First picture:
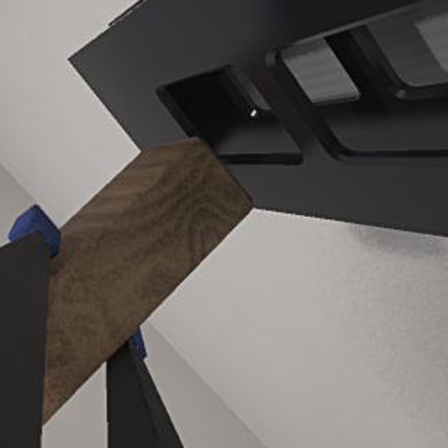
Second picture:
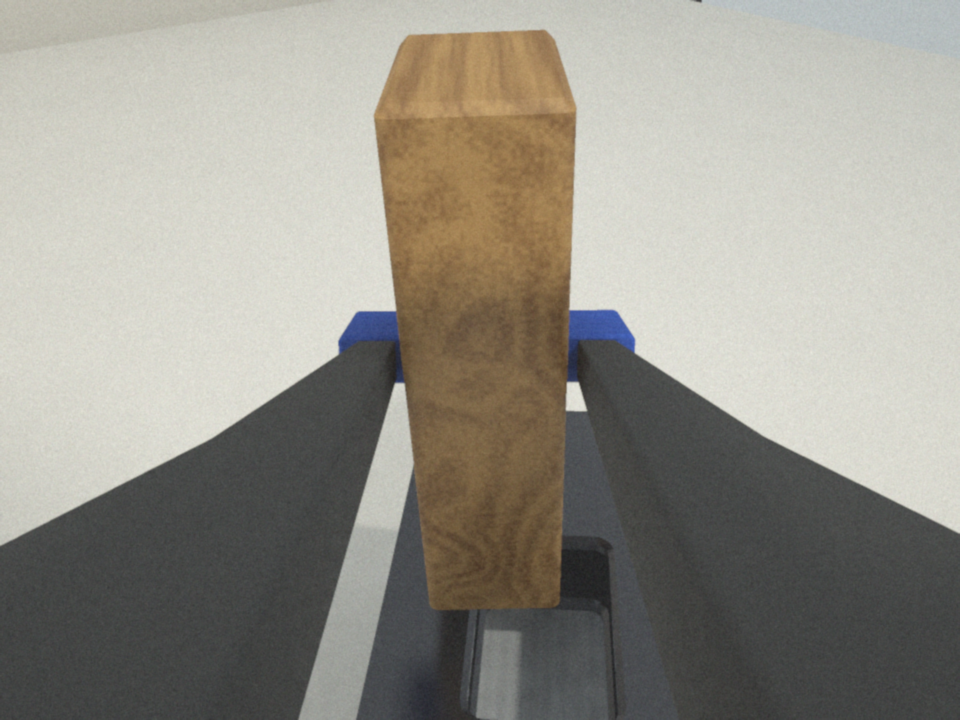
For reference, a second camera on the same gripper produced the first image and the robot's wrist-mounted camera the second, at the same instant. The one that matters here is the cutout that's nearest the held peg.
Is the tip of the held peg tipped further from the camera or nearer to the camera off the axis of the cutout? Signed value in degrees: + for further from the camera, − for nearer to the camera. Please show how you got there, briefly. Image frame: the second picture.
If it were straight, the held peg would be seen about 42° from end-on
It's seen about 42° from end-on
Its tail end leans 42 - 42 = 0°
Answer: 0

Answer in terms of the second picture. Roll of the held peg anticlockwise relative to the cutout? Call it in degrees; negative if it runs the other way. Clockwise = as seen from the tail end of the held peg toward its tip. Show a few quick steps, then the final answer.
Across its tip, its midline runs from (441,536) to (545,534)
Matched to the cutout, that would run from (442,533) to (545,537)
So it's rolled about 5° anticlockwise
Answer: 5

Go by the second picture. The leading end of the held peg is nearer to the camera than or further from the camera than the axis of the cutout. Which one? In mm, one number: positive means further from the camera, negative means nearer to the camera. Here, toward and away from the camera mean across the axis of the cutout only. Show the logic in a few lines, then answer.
The second picture: tip at (493,535), cutout at (543,618)
The first picture: tip at (196,172), cutout at (220,121)
Let g be the gap along the axis, d the offset away from the second picture's camera, and s the offset to the right in the second picture
s ≈ -8.4 mm
In the second picture it looks 13.4 mm out along the axis: 0.6 g + 0.8 d + 0.04 s = 13.4
In the first picture it looks 12.4 mm out along the axis: 0.9 g + 0.43 d - 0.12 s = 12.4
Solving: g = 6.9 mm, d = 12.0 mm
Answer: 12.0

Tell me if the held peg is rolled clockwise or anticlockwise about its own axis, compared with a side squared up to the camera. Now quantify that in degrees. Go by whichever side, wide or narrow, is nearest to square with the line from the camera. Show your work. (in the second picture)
Across its tip, its midline runs from (441,536) to (545,534)
Square to the camera, that would run from (441,537) to (545,533)
So it's rolled about 1° clockwise
Answer: 1 degree clockwise

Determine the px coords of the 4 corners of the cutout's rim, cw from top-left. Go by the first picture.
(155,91), (236,66), (304,161), (208,161)

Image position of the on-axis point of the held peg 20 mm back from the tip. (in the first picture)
(139,228)

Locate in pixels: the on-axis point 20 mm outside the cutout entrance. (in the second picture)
(545,536)

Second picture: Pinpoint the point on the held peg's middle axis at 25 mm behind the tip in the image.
(489,425)

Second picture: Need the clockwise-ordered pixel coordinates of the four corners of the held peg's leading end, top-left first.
(445,476), (540,474), (551,606), (437,608)

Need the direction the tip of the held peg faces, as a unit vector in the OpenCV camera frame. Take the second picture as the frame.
[0.04, 0.82, 0.57]

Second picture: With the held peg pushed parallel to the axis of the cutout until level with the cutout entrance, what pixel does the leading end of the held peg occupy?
(494,561)

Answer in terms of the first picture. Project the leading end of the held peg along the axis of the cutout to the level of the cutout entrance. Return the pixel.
(215,153)
